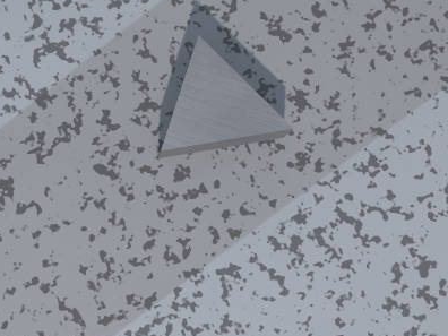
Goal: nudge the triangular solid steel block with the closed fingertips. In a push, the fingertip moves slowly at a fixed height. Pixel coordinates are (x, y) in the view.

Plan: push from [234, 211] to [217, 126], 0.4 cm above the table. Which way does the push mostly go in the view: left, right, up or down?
up

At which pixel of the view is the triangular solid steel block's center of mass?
[214, 109]

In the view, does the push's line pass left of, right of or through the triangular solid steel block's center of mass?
Through it

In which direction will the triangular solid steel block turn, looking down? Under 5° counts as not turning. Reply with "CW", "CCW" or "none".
none
